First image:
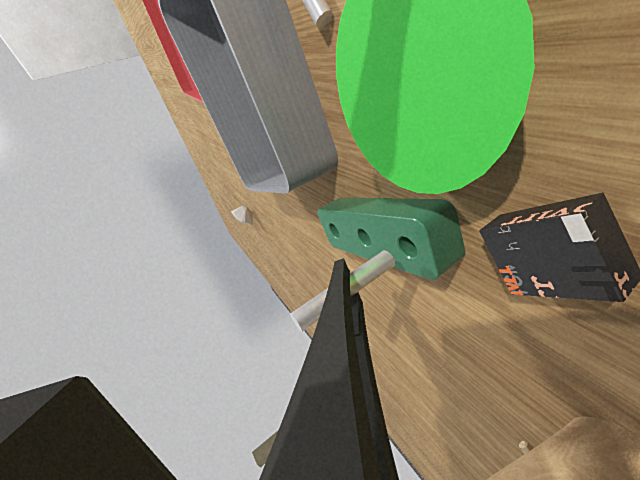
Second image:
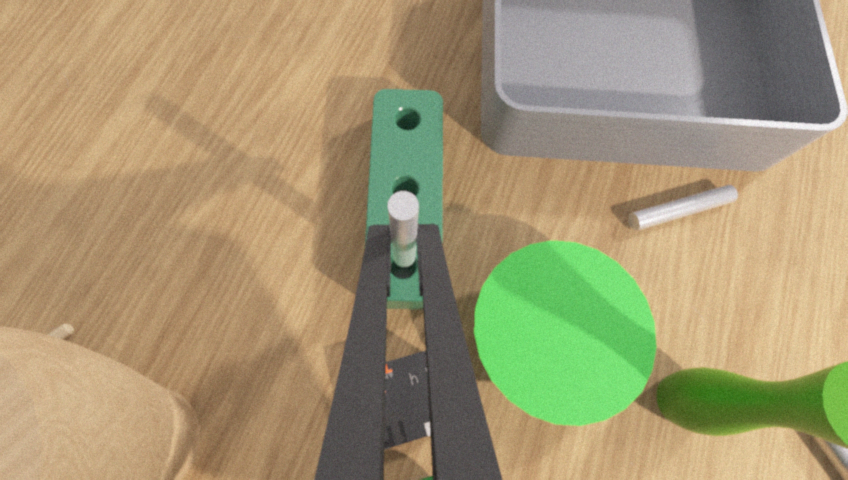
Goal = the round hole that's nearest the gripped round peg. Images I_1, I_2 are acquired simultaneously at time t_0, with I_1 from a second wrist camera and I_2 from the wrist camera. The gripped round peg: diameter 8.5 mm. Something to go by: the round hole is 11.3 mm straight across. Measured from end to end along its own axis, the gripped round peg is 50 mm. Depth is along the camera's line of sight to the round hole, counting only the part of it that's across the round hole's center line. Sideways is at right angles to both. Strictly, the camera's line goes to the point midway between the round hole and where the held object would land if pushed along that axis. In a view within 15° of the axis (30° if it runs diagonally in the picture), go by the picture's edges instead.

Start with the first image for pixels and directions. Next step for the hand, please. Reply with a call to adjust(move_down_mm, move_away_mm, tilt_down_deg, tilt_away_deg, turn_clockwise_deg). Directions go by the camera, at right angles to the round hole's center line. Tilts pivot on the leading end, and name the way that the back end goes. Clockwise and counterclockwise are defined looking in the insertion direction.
adjust(0.9, -0.2, 0, 0, 0)

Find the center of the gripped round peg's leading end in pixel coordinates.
[388, 258]

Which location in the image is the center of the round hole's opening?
[406, 247]

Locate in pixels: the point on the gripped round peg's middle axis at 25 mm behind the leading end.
[345, 288]

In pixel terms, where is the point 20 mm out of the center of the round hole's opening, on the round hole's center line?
[375, 269]

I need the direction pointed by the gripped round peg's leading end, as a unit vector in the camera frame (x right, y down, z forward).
[0.81, -0.48, 0.35]

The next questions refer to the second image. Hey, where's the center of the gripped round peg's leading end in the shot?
[404, 255]

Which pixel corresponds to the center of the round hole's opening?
[402, 265]

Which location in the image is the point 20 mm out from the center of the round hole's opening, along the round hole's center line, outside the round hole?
[402, 251]

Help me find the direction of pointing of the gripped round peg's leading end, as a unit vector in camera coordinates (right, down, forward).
[-0.04, 0.30, 0.95]

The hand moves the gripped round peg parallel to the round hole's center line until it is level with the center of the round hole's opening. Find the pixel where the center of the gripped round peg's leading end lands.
[404, 263]

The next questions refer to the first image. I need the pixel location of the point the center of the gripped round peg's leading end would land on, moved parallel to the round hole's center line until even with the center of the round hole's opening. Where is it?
[405, 246]

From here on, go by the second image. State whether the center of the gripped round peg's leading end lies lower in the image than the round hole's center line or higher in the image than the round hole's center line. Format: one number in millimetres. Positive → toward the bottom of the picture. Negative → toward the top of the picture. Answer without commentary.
-0.6

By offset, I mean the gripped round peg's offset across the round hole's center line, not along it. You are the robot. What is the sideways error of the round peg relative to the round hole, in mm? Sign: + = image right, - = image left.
+0.6 mm

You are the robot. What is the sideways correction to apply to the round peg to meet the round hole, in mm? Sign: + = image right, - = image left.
-0.6 mm
